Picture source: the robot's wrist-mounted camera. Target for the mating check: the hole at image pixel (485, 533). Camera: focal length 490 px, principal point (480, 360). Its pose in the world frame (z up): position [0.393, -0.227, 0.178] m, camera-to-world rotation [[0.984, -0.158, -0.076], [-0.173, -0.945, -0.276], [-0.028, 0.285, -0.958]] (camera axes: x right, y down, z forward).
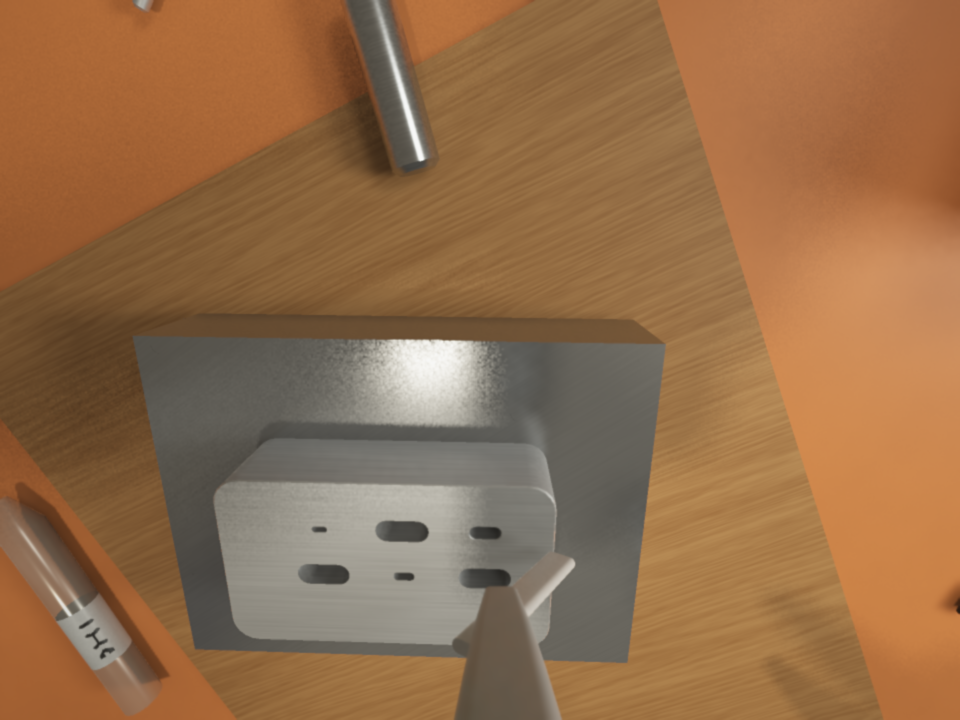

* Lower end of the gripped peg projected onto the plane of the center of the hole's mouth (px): (557, 540)
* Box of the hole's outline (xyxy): [469, 527, 501, 540]
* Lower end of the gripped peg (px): (560, 559)

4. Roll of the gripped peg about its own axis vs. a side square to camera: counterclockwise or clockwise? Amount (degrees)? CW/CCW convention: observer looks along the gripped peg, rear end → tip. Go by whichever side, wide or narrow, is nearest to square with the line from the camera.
35 deg counterclockwise
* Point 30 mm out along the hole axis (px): (482, 619)
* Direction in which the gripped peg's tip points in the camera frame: [0.53, -0.04, 0.85]

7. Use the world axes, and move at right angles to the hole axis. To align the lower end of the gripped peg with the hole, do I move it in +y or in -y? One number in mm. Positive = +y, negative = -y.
5
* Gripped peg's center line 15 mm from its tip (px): (536, 584)

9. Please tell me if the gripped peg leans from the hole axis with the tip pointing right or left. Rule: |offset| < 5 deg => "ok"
Right

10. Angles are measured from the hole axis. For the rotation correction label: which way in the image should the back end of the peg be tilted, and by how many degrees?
Right, 29°

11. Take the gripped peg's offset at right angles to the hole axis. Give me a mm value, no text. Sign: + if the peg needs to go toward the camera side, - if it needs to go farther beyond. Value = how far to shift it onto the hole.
4

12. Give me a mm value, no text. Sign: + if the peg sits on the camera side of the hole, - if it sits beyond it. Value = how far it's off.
-4
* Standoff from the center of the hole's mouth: 8 mm

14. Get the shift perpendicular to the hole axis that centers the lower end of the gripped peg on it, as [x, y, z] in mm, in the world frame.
[-19.2, 5.1, 0.0]

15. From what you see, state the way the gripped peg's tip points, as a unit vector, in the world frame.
[0.46, -0.29, -0.84]

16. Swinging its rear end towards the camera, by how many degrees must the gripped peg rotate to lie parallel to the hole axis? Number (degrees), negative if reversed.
-17

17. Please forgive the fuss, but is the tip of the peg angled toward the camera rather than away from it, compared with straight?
No
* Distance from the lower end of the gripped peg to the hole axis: 20 mm
